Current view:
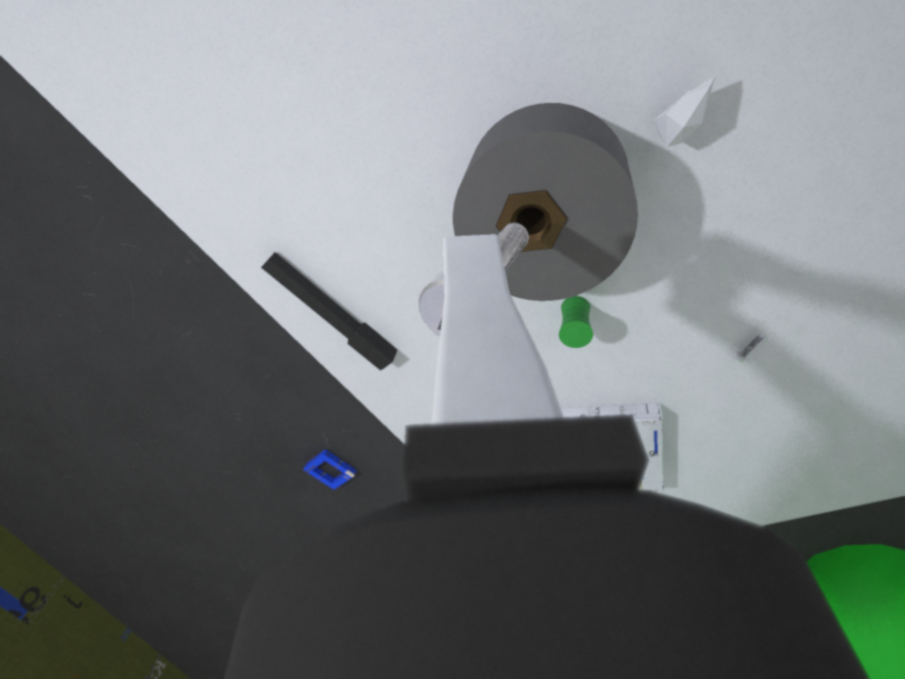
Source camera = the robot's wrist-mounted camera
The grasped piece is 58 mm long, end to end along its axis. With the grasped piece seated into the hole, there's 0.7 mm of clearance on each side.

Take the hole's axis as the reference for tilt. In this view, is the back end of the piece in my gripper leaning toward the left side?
Yes
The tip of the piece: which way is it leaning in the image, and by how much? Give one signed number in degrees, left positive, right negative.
-14°
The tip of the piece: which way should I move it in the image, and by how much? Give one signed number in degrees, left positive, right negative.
14°
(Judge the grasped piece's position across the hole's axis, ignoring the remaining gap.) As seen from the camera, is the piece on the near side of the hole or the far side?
near
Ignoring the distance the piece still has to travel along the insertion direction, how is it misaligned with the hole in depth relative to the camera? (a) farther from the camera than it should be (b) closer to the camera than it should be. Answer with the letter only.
b
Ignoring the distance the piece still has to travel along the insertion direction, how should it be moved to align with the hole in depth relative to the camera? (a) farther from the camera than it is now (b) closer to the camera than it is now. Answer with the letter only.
a
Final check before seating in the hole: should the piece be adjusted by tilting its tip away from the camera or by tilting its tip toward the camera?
It should be adjusted by tilting its tip 3° toward the camera.
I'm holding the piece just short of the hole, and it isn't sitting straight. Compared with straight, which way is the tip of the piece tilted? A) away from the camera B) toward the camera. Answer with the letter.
A
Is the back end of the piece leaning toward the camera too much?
Yes
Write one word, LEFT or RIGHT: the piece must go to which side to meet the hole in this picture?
RIGHT
